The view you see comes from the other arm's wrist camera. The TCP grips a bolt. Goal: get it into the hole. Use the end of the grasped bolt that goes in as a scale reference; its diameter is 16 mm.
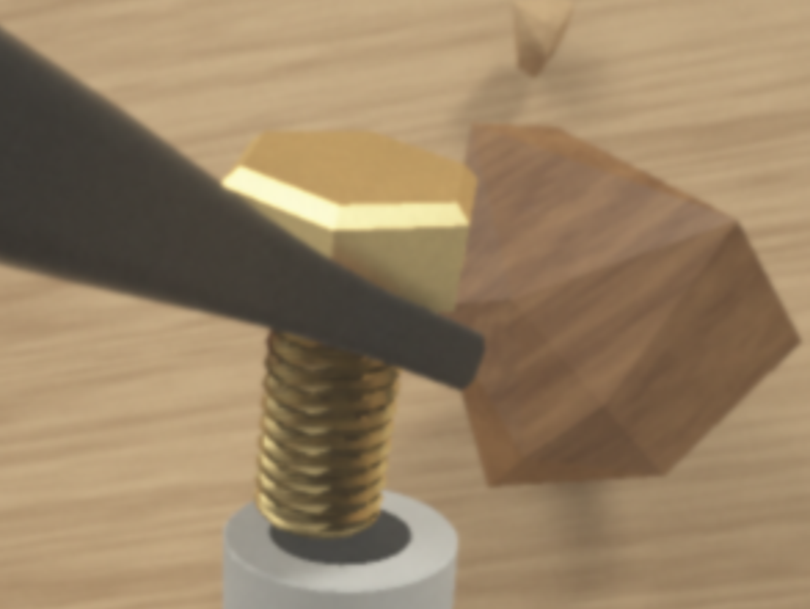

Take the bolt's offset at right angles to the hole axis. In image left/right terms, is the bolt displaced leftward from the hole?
Yes
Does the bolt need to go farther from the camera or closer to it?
Closer to the camera, by 4.6 mm.
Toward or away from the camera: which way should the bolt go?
Toward the camera
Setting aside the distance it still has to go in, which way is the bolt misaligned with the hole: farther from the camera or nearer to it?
Farther
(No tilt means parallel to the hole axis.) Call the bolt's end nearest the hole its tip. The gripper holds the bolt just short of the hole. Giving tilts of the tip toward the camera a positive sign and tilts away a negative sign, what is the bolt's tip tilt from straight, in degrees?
-7.6°
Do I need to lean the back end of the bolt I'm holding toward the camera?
No.
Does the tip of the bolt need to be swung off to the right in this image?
Yes.
